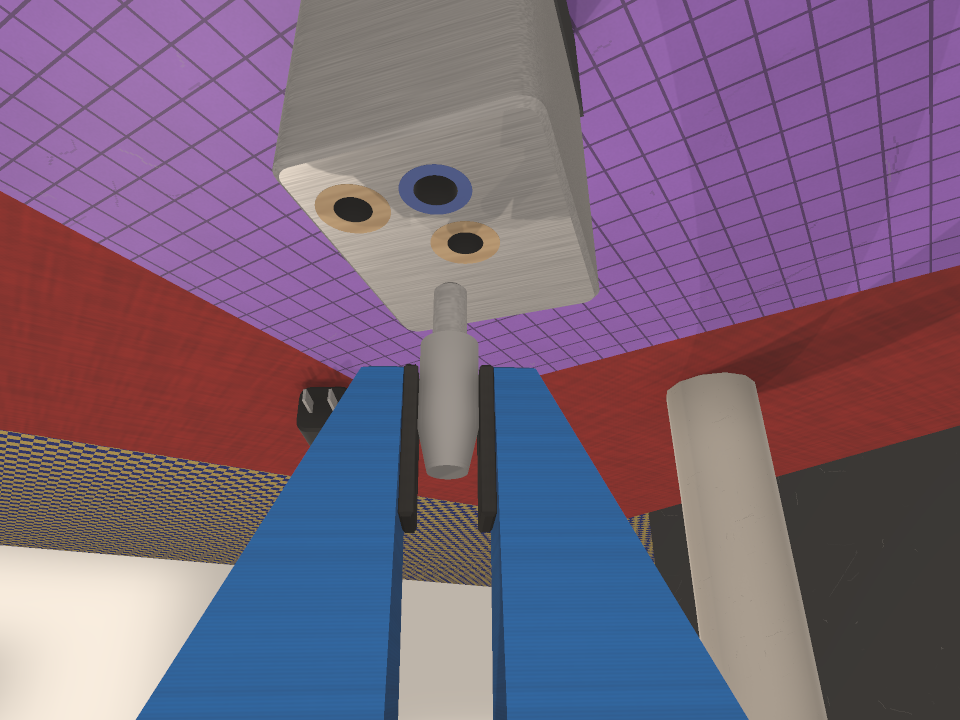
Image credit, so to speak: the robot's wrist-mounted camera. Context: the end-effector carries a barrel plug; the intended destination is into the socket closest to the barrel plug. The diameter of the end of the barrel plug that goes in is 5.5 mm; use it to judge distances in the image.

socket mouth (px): [465, 243]
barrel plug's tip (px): [450, 288]
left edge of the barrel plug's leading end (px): [439, 288]
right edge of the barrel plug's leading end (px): [462, 288]
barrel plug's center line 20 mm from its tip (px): [448, 397]
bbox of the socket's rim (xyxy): [447, 232, 483, 253]
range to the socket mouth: 11.5 cm
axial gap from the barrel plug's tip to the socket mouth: 9.1 mm
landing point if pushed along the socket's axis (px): [451, 244]
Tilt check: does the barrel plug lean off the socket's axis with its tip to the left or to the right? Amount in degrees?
0°
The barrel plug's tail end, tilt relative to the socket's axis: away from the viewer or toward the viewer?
toward
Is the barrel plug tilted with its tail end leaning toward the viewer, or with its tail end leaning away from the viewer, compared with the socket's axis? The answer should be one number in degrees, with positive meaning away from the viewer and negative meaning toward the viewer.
-2
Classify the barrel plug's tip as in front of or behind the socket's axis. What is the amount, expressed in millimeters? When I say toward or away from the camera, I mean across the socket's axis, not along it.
behind, 0.3 mm
